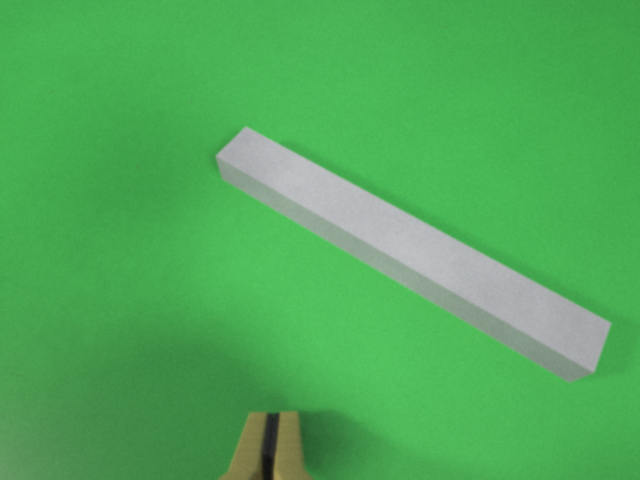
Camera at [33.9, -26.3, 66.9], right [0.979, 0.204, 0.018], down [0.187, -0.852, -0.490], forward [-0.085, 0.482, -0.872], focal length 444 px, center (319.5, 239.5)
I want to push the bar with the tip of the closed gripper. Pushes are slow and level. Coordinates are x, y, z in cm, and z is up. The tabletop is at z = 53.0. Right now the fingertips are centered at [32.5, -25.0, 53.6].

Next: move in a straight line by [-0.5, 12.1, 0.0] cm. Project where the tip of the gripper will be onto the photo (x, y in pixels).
[336, 112]

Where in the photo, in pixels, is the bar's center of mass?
[391, 241]

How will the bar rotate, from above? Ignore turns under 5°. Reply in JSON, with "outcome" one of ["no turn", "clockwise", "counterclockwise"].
{"outcome": "clockwise"}
